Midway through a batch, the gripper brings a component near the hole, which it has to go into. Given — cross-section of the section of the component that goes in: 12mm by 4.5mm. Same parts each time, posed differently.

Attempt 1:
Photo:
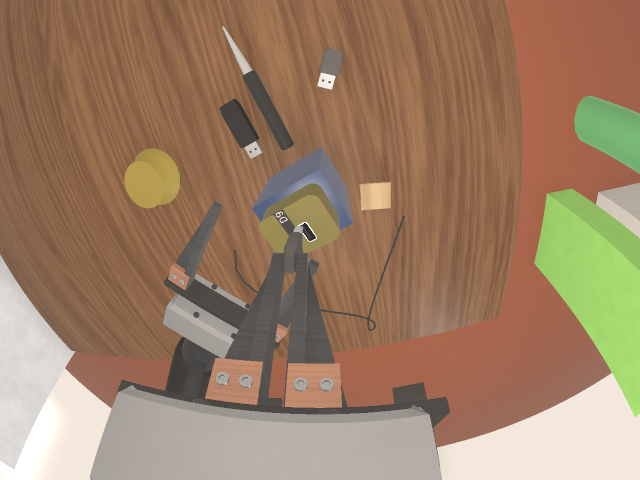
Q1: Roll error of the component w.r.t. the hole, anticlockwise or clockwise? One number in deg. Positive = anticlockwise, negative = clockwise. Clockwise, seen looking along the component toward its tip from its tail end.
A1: -31

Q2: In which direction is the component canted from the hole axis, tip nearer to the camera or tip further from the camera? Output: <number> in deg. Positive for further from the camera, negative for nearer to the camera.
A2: 4

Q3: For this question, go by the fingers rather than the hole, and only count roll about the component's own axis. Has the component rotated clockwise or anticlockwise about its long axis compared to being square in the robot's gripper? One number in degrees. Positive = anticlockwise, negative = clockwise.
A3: 0

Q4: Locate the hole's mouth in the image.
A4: [307, 232]

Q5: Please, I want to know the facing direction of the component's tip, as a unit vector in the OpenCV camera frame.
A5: [0.08, -0.45, 0.89]

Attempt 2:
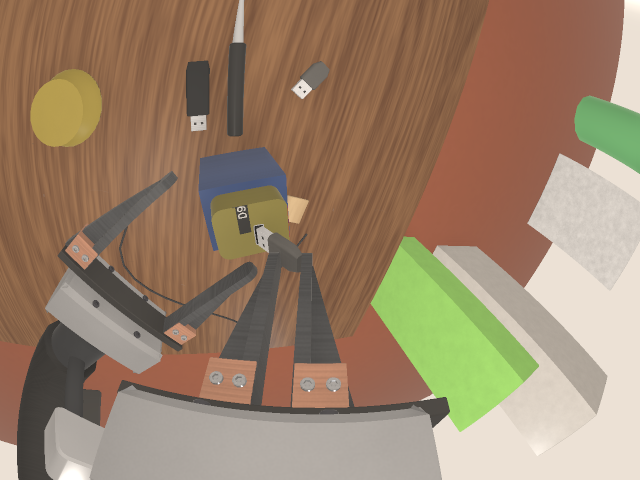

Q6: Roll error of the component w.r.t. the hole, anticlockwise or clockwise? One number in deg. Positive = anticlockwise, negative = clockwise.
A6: 0

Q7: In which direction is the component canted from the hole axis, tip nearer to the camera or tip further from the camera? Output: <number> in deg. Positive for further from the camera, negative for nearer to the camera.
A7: -7

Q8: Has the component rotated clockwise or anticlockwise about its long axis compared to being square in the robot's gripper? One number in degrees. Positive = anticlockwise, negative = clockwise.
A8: -2

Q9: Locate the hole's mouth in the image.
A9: [259, 234]

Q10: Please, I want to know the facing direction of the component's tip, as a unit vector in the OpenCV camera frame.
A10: [-0.73, -0.43, 0.53]

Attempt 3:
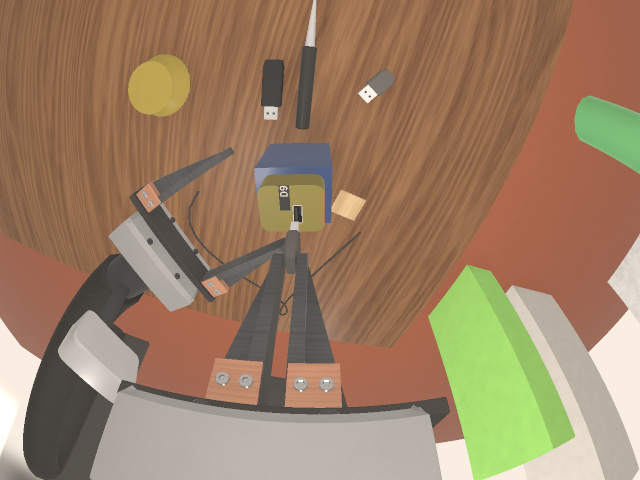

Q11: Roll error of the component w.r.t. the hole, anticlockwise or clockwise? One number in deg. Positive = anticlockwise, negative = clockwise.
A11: 0

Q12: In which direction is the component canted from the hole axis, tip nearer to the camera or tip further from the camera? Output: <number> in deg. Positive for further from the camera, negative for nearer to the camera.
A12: 0

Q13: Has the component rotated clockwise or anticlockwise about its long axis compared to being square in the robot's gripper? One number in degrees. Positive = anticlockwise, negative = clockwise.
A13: 0

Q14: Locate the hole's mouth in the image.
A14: [297, 214]

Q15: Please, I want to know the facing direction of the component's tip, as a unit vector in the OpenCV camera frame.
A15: [0.00, -0.56, 0.83]

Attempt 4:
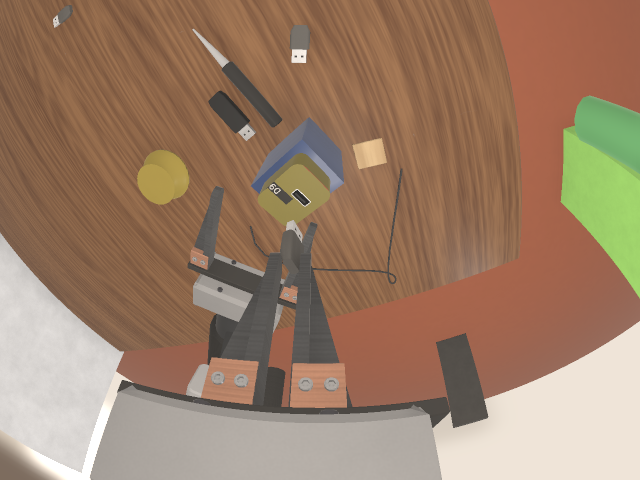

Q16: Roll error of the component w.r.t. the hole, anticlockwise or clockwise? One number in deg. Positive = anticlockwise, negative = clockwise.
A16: -18

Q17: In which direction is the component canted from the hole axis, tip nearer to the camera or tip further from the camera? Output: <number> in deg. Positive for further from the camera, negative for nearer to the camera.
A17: 3

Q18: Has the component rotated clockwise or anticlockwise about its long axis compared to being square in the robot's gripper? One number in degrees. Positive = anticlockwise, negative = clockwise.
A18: 24

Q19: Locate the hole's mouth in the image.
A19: [301, 197]

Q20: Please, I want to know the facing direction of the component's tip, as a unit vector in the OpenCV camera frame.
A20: [-0.01, -0.59, 0.80]

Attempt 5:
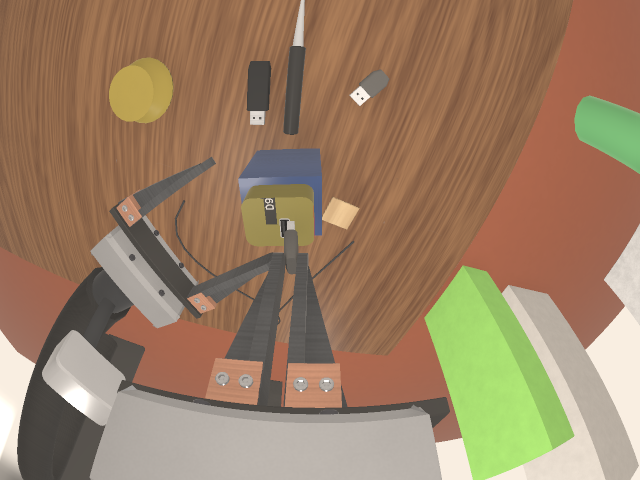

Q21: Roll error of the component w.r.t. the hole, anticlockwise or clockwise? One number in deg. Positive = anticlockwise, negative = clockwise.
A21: 0

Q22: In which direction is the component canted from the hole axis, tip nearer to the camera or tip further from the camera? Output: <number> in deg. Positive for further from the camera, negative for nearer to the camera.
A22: -1

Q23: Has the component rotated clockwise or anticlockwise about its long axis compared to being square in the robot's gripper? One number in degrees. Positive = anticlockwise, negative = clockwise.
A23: 0

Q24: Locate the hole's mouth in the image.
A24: [285, 228]

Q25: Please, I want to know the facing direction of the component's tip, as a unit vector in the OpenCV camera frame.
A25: [-0.09, -0.58, 0.81]
